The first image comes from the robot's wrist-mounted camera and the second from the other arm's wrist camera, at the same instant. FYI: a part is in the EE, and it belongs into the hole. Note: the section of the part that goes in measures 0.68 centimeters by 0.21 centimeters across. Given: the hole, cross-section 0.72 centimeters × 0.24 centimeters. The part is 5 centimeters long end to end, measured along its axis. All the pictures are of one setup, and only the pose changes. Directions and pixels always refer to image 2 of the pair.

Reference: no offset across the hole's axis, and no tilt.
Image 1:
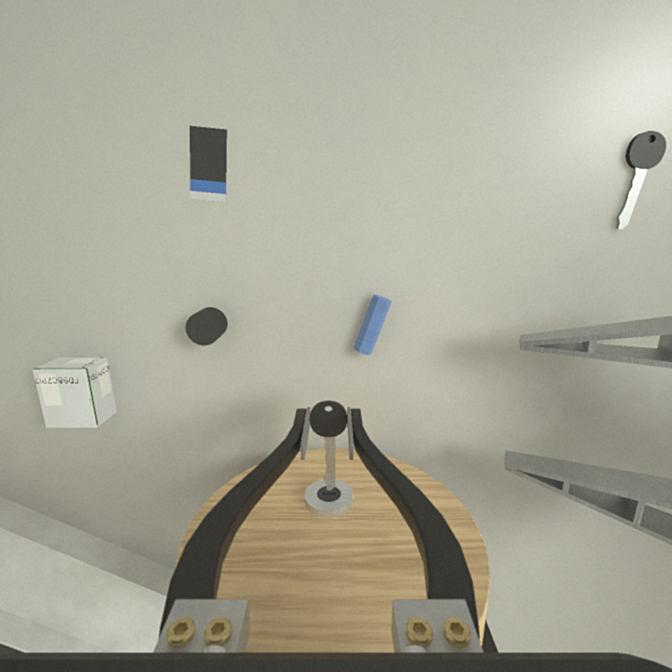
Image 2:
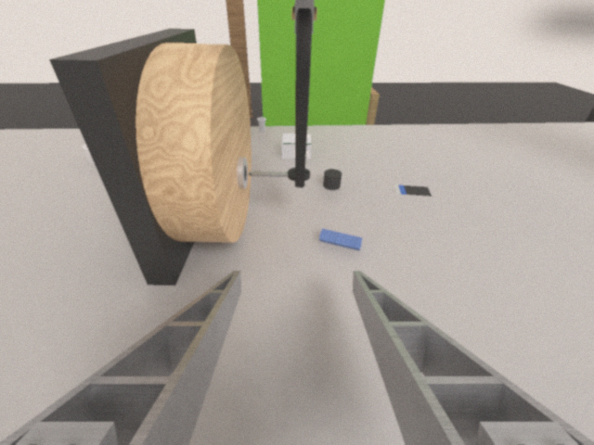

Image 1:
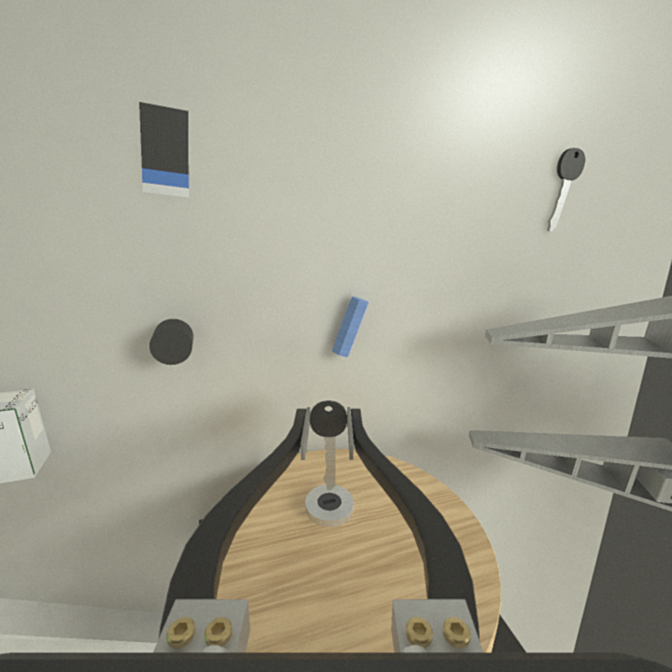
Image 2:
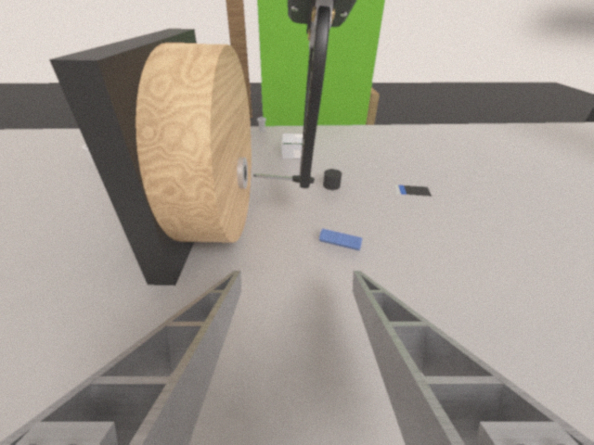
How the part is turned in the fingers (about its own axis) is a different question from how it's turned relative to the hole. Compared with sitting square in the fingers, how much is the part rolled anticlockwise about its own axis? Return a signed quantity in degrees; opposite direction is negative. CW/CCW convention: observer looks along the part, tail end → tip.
0

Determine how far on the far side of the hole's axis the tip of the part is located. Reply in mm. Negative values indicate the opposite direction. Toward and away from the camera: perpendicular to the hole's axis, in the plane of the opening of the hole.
0.7

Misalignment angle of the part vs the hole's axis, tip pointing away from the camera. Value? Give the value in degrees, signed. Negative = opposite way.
-2

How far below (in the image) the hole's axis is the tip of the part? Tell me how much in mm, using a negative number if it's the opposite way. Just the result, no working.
1.5
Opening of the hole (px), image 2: (245, 173)
